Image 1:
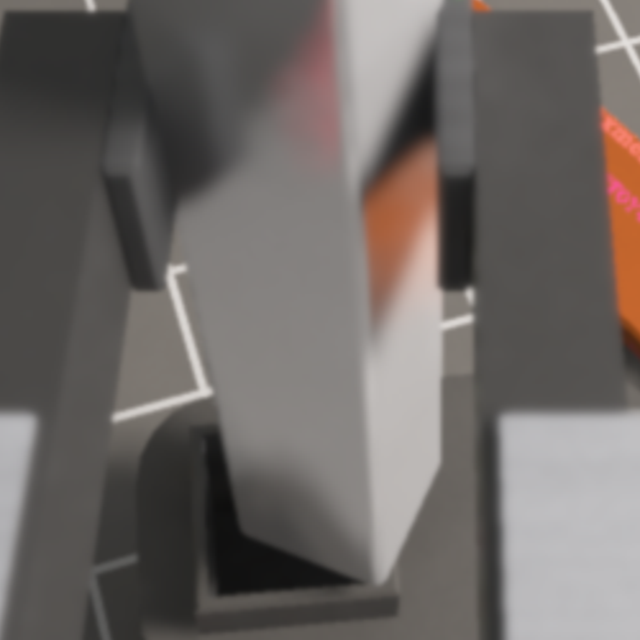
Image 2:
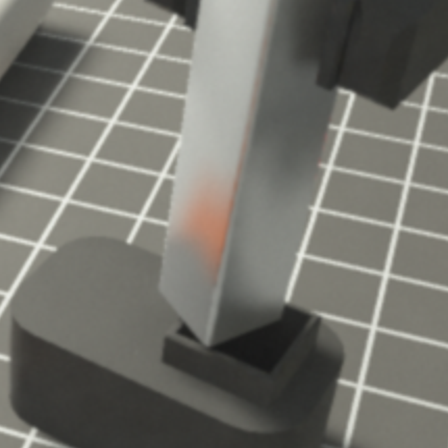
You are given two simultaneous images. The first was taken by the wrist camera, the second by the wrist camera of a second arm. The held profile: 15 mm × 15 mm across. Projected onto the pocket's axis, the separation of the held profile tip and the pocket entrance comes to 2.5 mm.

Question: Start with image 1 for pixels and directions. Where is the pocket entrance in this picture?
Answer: [292, 506]
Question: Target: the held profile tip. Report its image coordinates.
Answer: [341, 491]
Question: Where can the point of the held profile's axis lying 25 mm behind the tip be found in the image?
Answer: [328, 353]
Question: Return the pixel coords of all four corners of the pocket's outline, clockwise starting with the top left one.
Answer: [202, 434], [370, 421], [386, 582], [207, 598]
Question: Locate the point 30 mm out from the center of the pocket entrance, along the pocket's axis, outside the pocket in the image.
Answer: [286, 361]
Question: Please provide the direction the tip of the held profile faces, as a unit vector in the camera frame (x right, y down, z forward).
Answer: [0.00, 0.63, 0.78]
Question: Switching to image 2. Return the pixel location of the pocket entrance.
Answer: [244, 324]
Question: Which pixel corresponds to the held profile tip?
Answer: [219, 302]
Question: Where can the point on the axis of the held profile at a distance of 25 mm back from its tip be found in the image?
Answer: [242, 187]
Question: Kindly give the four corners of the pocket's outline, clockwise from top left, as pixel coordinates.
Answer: [220, 278], [312, 315], [270, 374], [174, 333]
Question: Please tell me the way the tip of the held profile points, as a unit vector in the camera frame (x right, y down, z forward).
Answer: [0.00, 0.71, 0.71]
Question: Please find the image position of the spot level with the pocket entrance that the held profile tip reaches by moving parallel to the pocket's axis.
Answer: [217, 313]
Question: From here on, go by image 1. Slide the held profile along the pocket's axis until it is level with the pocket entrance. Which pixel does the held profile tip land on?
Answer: [341, 502]
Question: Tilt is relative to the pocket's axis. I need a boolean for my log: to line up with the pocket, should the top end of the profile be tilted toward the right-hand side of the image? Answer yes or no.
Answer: yes
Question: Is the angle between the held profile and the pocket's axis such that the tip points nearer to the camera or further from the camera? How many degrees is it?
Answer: 4° nearer
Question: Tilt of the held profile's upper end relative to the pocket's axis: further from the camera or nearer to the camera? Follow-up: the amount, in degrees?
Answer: 4° further
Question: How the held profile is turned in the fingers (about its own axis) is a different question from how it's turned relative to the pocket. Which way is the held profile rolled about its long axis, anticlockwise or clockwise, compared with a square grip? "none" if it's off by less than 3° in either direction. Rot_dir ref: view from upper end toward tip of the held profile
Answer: clockwise
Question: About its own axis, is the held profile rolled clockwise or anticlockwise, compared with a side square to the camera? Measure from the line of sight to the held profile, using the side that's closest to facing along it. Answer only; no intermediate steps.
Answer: clockwise
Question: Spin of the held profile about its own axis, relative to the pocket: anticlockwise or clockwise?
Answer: clockwise
